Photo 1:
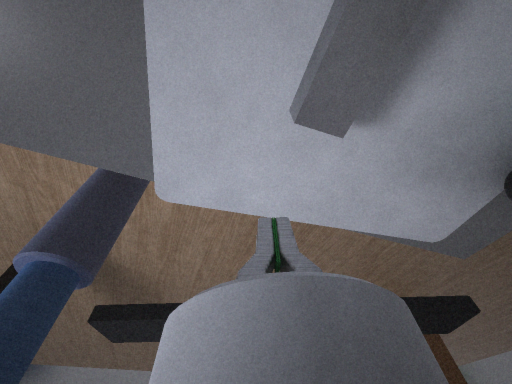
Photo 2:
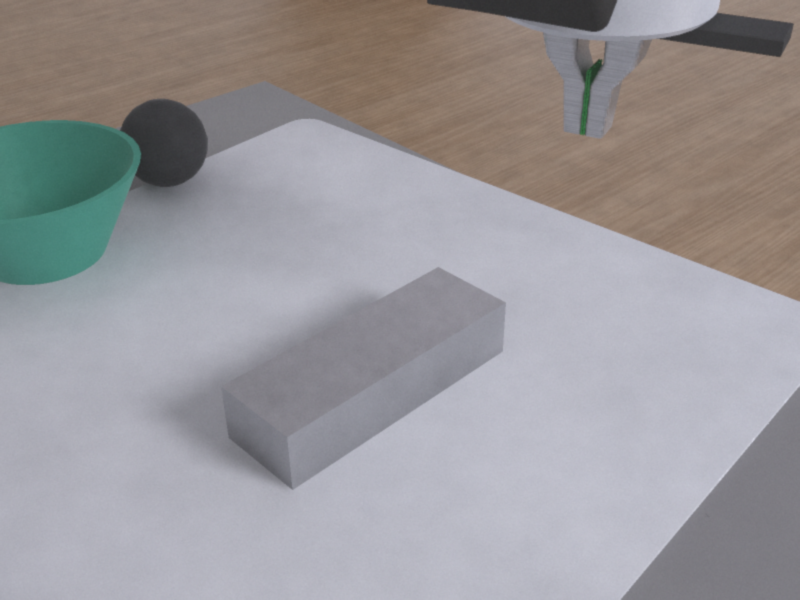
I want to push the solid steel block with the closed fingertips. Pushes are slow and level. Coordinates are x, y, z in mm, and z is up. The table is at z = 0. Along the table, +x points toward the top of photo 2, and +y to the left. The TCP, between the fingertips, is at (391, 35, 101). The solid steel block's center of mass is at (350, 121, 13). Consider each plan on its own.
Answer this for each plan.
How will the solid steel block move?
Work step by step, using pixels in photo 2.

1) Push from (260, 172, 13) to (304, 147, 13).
Center of mass: (372, 367)
Path: (214, 536) to (300, 444)
The line of the push goes through the center of mass.
That leaves almost no lever to turn it.
Answer: It slides along with almost no turn.

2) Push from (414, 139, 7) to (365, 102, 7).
Center of mass: (372, 367)
Path: (338, 292) to (417, 356)
Looking along the push, its line passes 25 mm left of the center of mass.
Pushing on the left turns it clockwise.
Answer: It slides, and turns clockwise by about 25° (seen from above).

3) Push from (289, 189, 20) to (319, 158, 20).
Center of mass: (372, 367)
Path: (177, 461) to (273, 405)
Looking along the push, its line passes 4 mm left of the center of mass.
That leaves almost no lever to turn it.
Answer: It slides along with almost no turn.

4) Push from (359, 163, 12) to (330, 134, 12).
Center of mass: (372, 367)
Path: (273, 356) to (338, 401)
Looking along the push, its line passes 23 mm right of the center of mass.
Pushing on the right turns it counterclockwise.
Answer: It slides, and turns counterclockwise by about 30° (seen from above).

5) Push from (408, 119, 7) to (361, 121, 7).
Center of mass: (372, 367)
Path: (380, 299) to (374, 361)
The line of the push goes through the center of mass.
The fingertip meets that side 46° from head-on, so it slides along it, and the force ends up left of the center of mass.
That turns it clockwise.
Answer: It slides, and turns clockwise by about 20° (seen from above).

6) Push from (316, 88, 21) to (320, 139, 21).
Center of mass: (372, 367)
Path: (456, 406) to (324, 400)
Looking along the push, its line passes 31 mm left of the center of mass.
Pushing on the left turns it clockwise.
Answer: It slides, and turns clockwise by about 20° (seen from above).
